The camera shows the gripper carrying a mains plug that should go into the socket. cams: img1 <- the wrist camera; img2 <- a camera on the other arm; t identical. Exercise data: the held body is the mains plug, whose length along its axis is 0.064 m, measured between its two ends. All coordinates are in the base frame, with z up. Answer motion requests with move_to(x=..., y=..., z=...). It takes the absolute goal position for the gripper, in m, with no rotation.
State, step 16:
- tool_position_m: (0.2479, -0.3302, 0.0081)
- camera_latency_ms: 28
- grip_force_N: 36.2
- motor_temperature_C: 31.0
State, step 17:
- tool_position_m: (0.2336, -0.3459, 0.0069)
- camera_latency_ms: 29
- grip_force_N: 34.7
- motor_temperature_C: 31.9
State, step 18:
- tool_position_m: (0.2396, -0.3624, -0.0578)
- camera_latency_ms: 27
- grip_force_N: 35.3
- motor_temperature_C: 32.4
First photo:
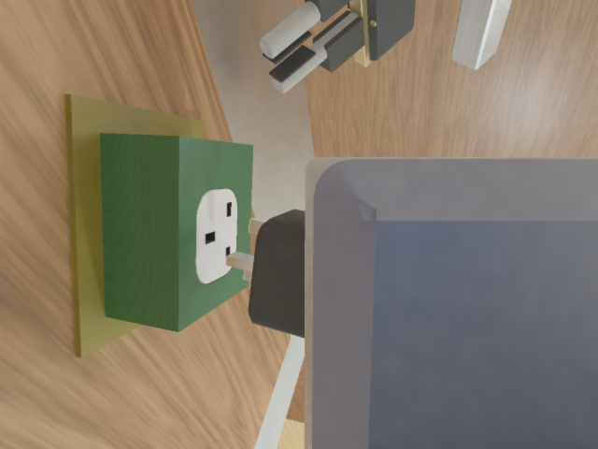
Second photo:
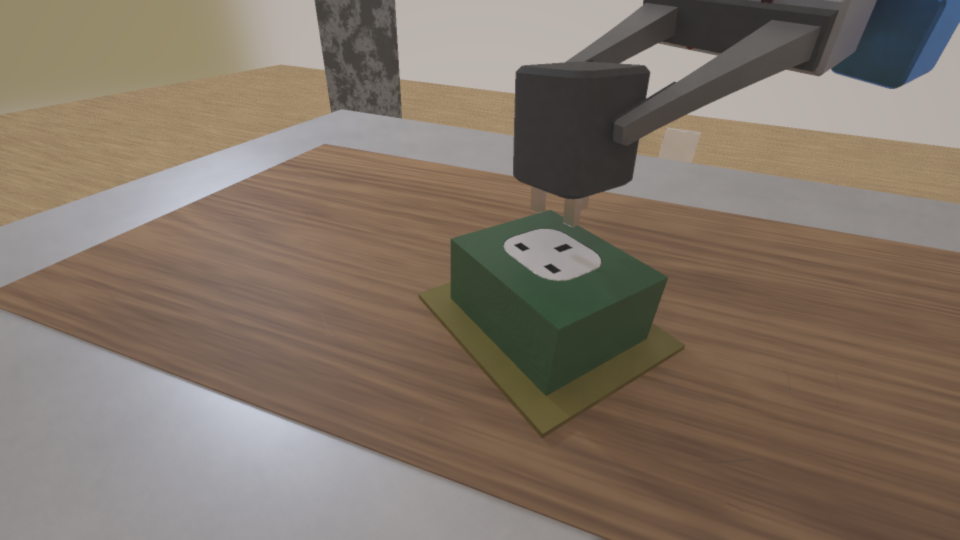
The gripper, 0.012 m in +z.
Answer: move_to(x=0.2396, y=-0.3624, z=-0.0458)
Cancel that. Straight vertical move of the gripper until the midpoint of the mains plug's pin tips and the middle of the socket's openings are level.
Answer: move_to(x=0.2396, y=-0.3624, z=-0.0739)
